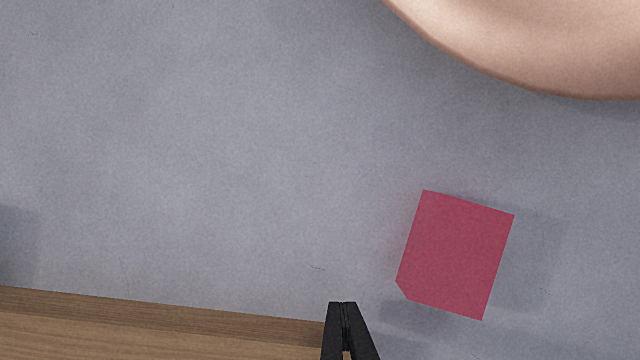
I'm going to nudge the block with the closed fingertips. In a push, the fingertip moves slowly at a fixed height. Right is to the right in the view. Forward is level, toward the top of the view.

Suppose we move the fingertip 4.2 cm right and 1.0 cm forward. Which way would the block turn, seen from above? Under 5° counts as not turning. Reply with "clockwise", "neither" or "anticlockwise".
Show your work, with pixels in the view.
The push goes from [342, 312] to [443, 288].
In the view, it goes mostly right.
The center of mass is at [450, 250]. Projected to the push's height, it's at [454, 252].
The push's line passes below the center of mass.
Pushing right, below the center of mass, turns it counterclockwise.
Answer: anticlockwise
